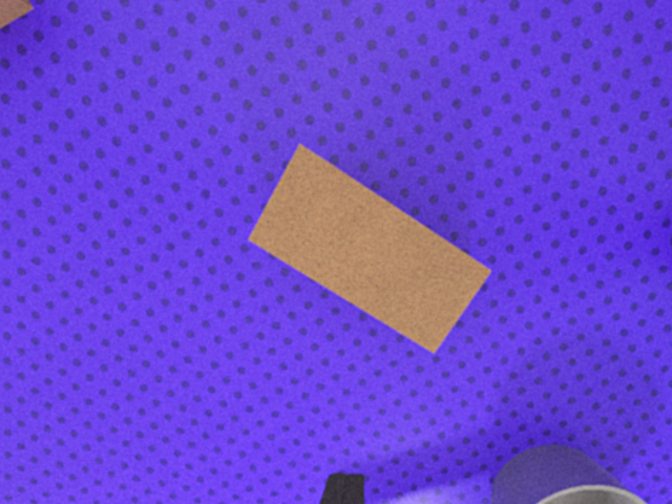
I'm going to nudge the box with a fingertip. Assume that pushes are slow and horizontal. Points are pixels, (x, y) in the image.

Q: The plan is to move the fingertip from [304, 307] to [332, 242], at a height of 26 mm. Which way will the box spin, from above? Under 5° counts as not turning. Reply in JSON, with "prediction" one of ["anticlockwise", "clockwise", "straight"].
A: {"prediction": "clockwise"}
